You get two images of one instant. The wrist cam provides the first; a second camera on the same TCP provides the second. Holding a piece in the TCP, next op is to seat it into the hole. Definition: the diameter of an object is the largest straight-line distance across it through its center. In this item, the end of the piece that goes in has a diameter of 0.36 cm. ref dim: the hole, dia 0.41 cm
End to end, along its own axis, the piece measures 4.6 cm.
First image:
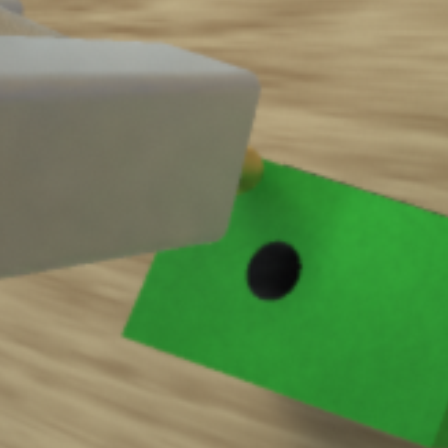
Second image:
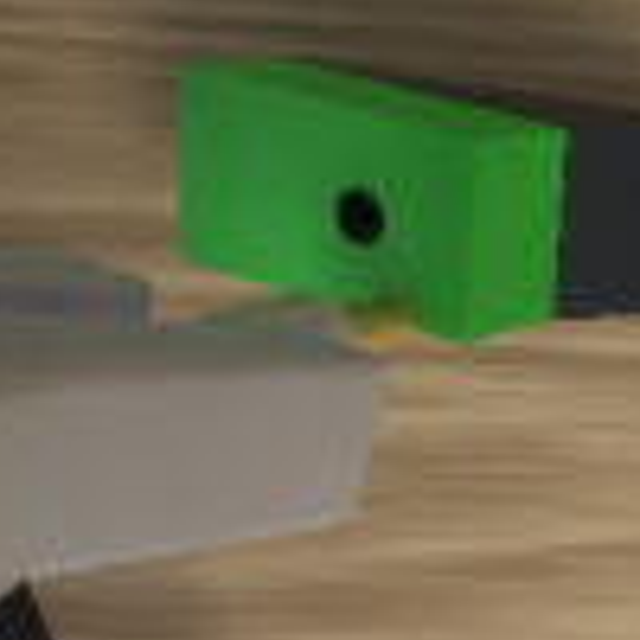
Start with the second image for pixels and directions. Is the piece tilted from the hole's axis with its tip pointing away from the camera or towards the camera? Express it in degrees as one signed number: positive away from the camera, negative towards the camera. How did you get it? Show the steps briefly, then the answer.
Tip at (405, 312)
10 mm back along its center line: (292, 349)
If it were straight, that would be at (293, 343)
The difference has a component of 2.7 px away from the camera
At about 11.93 px/mm, that's 2.7 / 11.93 = 0.2 mm
Its back end leans asin(0.2 / 10) = 1° that way, so its tip points towards the camera
=> -1
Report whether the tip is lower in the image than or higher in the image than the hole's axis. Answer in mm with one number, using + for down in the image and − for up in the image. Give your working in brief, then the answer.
Tip at (405, 312), hole at (359, 216)
Gap along the axis ≈ 0.6 mm
Pushed straight in, it lands at (411, 311)
Its miss has a component of 103.7 px down in the image
Scale that way ≈ 14.4 px/mm
Offset = 103.7 / 14.4 = 7.2 mm
=> 7.2
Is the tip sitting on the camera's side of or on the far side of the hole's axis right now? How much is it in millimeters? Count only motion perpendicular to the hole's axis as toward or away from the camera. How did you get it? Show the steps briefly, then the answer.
The second image: tip at (405, 312), hole at (359, 216)
The first image: tip at (245, 172), hole at (273, 271)
Let g be the gap along the axis, d the offset away from the second image's camera, and s the offset downward in the second image
s ≈ 7.2 mm
In the second image it looks -1.2 mm out along the axis: 0.69 g + 0.72 d - 0.03 s = -1.2
In the first image it looks 3.7 mm out along the axis: 0.58 g - 0.77 d + 0.26 s = 3.7
Solving: g = 0.6 mm, d = -1.9 mm
=> 1.9 mm to the camera's side
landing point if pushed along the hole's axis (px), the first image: (250, 174)
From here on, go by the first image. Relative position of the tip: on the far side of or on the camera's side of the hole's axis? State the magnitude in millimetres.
4.4 mm to the far side
